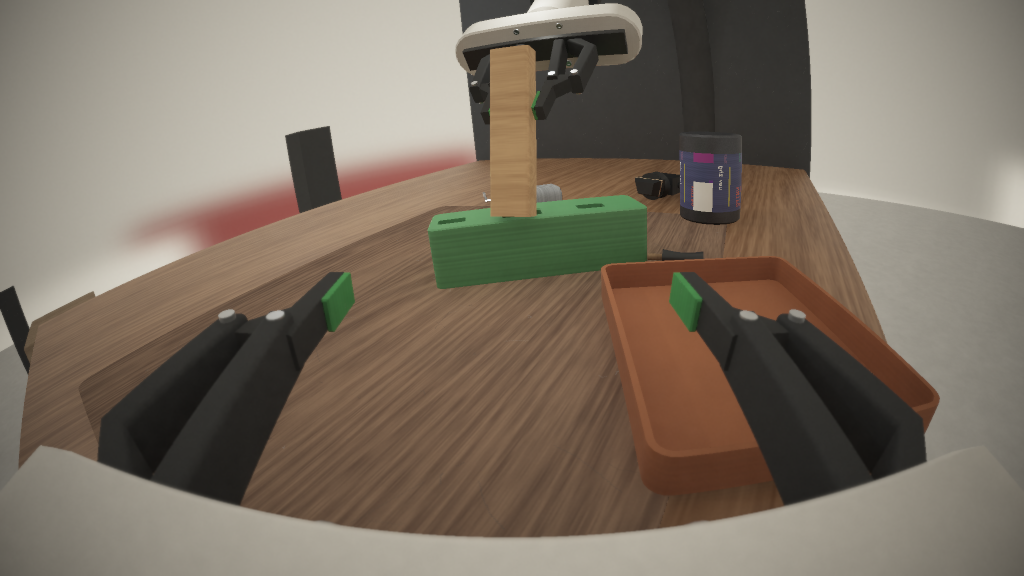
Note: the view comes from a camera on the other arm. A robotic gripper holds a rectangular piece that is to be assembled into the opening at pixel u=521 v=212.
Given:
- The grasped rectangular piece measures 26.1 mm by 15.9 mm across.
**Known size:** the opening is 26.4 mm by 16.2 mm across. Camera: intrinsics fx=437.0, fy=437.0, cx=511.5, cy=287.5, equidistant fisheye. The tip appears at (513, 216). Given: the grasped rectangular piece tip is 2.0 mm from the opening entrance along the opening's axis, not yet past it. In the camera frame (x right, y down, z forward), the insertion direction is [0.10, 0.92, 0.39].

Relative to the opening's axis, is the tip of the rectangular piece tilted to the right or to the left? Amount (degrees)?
left, 5°

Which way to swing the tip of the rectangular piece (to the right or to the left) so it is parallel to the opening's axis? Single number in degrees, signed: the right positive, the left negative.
5

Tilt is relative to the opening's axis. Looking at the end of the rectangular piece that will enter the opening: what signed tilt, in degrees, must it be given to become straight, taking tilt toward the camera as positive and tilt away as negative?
-11°

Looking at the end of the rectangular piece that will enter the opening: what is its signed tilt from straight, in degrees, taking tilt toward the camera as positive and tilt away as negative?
11°

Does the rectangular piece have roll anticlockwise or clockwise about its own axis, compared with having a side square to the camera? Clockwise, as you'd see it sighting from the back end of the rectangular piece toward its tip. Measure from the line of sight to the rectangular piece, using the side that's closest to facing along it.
clockwise

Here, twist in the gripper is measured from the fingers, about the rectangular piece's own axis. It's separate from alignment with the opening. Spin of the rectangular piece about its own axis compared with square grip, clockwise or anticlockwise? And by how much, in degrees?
0°
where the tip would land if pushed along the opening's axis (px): (513, 219)
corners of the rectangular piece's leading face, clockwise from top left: (489, 216), (499, 215), (537, 215), (529, 216)
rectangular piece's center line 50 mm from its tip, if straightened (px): (505, 136)
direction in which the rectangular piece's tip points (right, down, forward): [0.00, 0.98, 0.21]

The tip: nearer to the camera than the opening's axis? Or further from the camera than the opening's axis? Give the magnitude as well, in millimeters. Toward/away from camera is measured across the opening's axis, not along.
Unclear from this view: somewhere between 25.0 mm nearer and 12.0 mm nearer. I'd look again from closer, or from another side.
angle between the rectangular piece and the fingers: 44°

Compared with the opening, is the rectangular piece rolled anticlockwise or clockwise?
clockwise
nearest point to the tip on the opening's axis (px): (521, 209)
